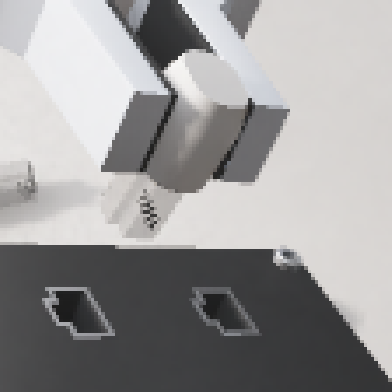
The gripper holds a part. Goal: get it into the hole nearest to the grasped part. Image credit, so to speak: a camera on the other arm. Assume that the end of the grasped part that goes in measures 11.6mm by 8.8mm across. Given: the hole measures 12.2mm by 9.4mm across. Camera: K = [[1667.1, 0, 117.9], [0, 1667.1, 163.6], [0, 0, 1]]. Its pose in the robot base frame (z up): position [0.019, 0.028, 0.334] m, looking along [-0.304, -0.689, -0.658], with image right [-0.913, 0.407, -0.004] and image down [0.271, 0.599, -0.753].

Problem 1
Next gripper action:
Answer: Tilt the part's tail end 7° left and 5° away from the camera, pivoting on its leading end. Twist it 3° counterclockwise, as seen from its tail end. Move the part 0.6 mm left and 0.7 mm away from the camera. Then guide it straight in.
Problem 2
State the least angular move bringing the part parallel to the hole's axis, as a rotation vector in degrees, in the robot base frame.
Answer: [7, 2, 3]
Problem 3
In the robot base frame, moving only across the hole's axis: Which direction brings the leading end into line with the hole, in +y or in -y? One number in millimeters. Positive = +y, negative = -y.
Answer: -1.0
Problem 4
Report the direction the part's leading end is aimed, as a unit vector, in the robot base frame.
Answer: [0.42, -0.14, -0.90]
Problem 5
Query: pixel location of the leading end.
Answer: x=127, y=216
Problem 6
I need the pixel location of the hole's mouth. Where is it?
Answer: x=81, y=311
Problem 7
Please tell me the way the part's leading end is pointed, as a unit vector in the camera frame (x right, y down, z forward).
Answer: [-0.44, 0.71, 0.56]
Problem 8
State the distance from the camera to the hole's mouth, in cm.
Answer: 32.0 cm
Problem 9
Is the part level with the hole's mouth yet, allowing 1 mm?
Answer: No
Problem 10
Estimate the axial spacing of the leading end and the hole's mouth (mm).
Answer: 23.9 mm
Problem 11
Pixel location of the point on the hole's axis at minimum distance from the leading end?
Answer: x=125, y=213
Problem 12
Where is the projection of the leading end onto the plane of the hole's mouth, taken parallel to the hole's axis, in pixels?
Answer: x=83, y=315
